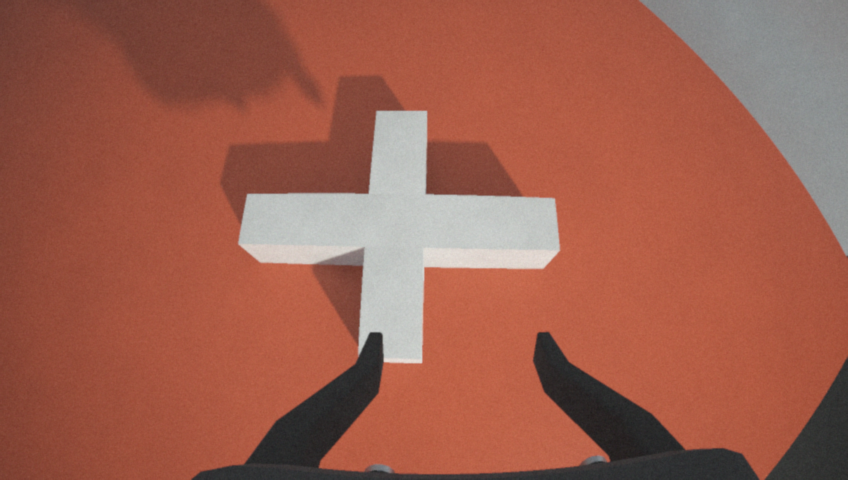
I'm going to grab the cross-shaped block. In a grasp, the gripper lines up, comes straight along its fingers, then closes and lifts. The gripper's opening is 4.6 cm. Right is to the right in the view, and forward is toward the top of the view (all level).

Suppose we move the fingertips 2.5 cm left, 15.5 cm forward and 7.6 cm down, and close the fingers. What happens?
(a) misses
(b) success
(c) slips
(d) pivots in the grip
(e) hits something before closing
a

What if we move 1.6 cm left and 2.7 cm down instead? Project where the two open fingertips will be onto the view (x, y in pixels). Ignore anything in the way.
(346, 353) and (472, 355)

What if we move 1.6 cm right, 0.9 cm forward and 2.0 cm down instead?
(436, 328) and (563, 326)
